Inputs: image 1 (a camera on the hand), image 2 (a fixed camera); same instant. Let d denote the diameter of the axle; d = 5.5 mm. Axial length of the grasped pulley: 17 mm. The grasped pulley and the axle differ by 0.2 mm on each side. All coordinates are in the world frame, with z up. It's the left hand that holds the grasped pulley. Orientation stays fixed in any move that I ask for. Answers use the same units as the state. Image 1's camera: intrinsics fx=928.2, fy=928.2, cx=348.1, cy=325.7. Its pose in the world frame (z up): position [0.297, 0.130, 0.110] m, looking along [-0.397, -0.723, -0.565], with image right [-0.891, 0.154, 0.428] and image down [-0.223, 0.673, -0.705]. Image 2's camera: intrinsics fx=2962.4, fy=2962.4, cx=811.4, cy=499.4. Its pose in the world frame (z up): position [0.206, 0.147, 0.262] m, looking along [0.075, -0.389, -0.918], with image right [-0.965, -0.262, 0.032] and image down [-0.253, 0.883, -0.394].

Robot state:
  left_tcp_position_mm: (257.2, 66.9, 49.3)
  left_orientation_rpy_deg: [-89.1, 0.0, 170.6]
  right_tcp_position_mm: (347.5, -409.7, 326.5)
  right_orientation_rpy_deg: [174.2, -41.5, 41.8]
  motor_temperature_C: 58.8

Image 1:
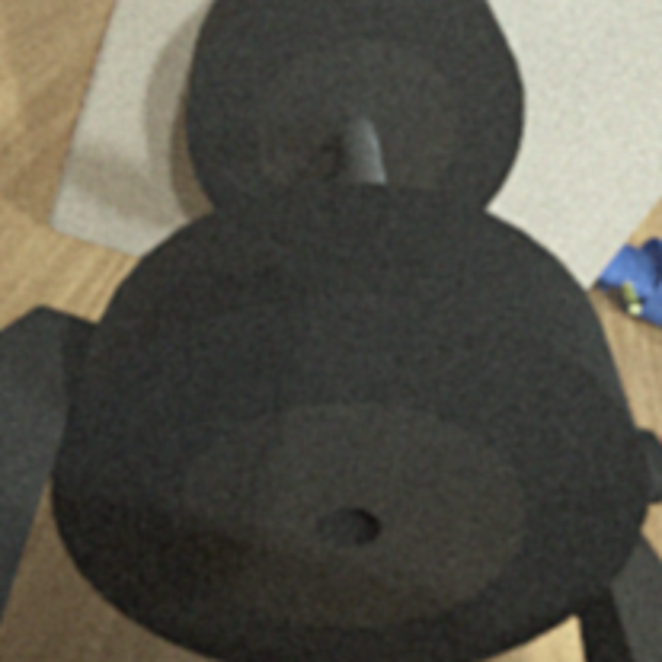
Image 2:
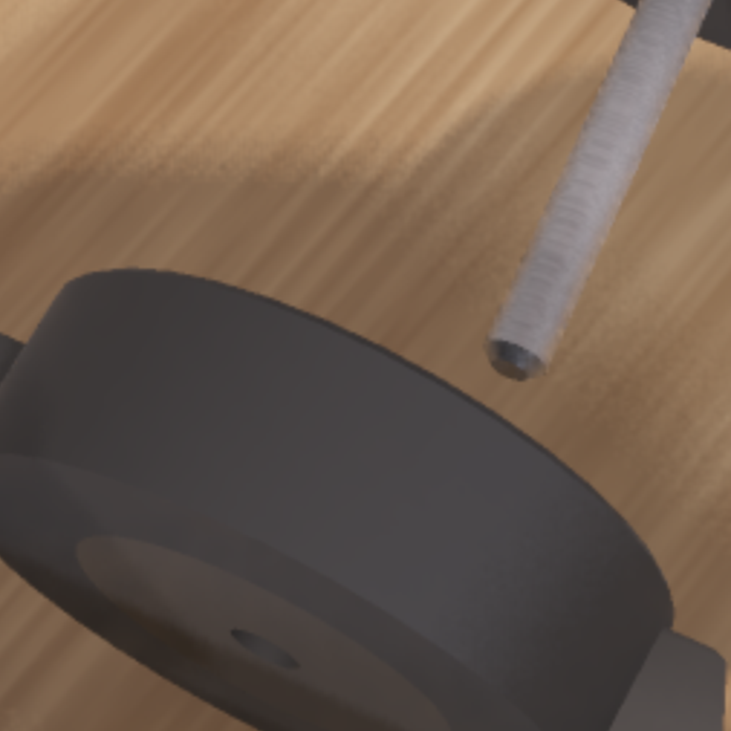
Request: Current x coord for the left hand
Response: 257.2 mm
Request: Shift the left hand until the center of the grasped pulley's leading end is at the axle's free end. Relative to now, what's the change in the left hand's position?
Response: (-8.0, -11.1, -0.4)
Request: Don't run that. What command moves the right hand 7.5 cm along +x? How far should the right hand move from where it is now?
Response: (75.0, 0.0, 0.0)
